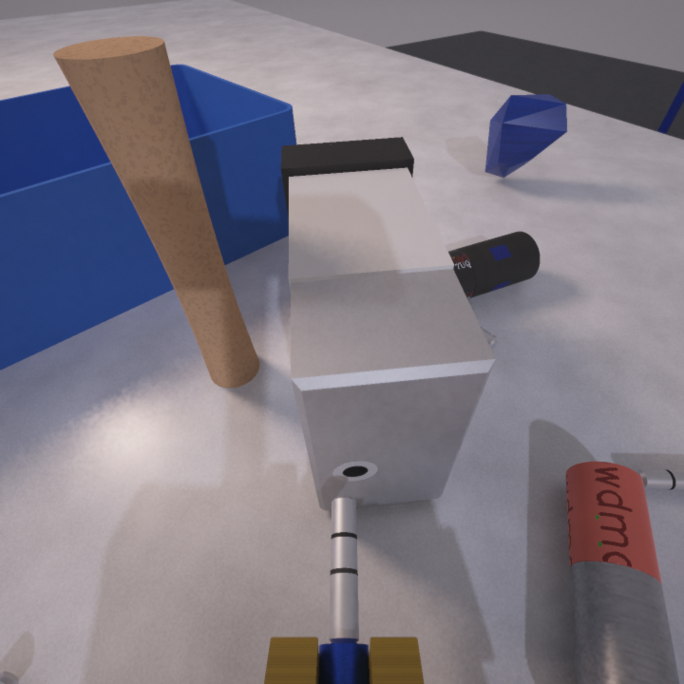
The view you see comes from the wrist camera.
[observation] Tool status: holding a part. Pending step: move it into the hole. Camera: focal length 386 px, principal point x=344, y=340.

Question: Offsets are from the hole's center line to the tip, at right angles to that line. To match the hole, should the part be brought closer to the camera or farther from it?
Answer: Farther
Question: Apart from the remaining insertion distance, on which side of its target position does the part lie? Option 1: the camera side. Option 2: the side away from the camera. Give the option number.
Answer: 1
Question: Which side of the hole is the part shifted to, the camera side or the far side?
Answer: The camera side, 2 mm.
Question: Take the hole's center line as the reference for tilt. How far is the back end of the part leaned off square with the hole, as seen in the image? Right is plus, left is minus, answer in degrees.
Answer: -5°
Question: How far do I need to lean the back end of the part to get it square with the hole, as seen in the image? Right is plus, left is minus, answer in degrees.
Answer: 5°
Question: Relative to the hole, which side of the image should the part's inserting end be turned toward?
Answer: Left
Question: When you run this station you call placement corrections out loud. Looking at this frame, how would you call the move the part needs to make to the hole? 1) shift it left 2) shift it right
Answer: 2
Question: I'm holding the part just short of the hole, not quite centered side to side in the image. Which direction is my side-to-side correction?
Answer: Rightward.
